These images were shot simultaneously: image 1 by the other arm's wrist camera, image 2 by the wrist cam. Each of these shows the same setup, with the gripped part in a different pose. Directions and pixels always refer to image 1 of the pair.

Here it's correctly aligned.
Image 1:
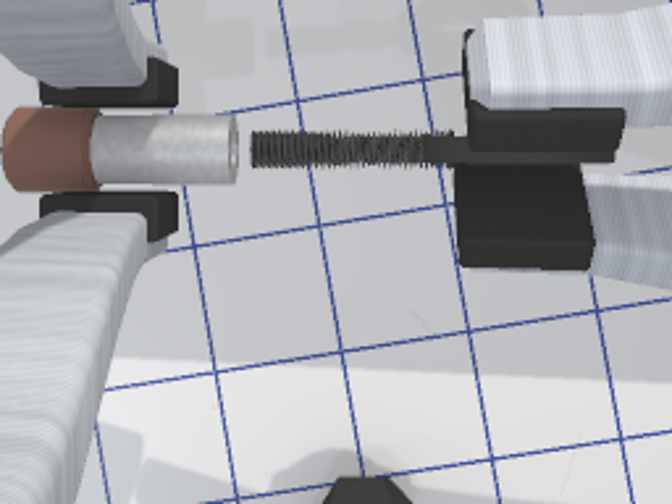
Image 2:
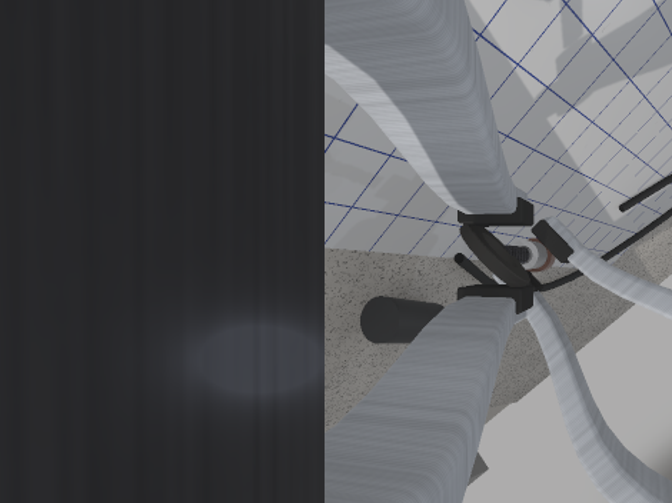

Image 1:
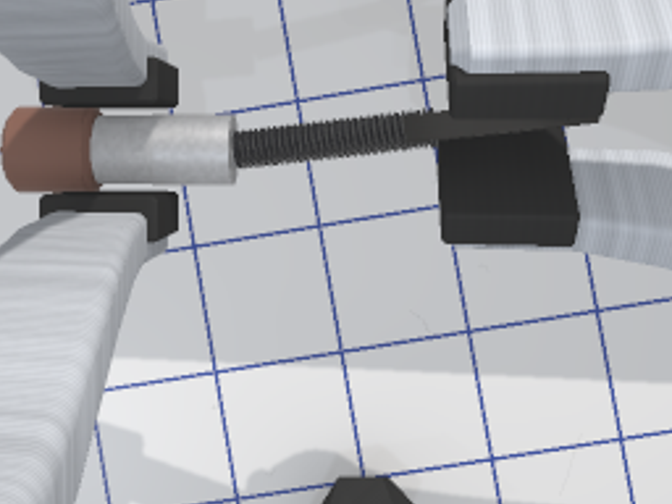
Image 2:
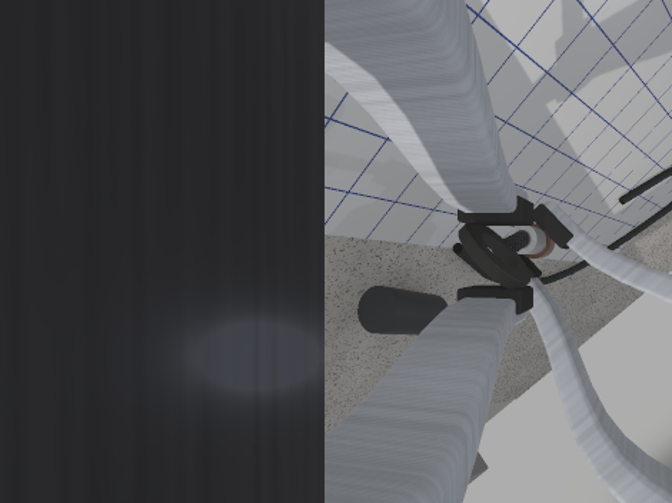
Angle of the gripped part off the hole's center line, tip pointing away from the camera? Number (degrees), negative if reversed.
7
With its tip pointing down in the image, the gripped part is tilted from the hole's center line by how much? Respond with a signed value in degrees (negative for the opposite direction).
6
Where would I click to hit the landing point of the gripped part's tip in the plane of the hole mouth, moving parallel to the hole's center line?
(233, 150)
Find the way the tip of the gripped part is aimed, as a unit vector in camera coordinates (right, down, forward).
[-0.92, 0.11, 0.37]
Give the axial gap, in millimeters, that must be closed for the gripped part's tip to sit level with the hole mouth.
0.6 mm
